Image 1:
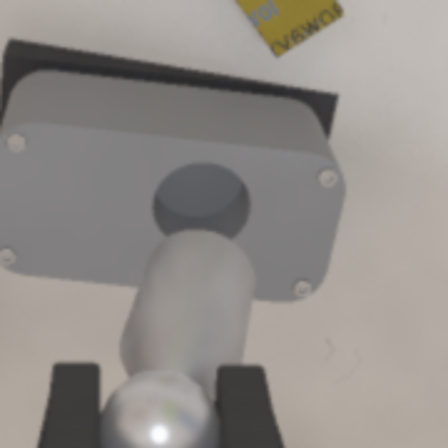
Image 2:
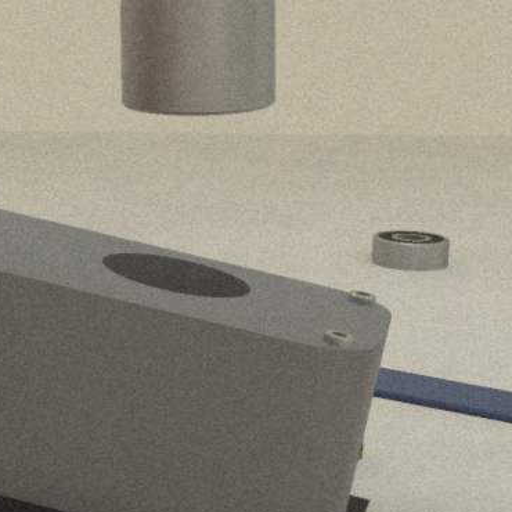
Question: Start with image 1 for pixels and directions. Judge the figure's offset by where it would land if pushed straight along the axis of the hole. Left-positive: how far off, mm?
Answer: 2.2 mm

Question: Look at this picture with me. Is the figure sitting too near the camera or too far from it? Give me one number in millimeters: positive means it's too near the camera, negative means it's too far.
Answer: -1.6 mm

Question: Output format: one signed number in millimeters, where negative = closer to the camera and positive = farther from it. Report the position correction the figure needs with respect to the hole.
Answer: -1.6

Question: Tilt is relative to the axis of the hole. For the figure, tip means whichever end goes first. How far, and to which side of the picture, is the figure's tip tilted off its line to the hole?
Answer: 12° to the right
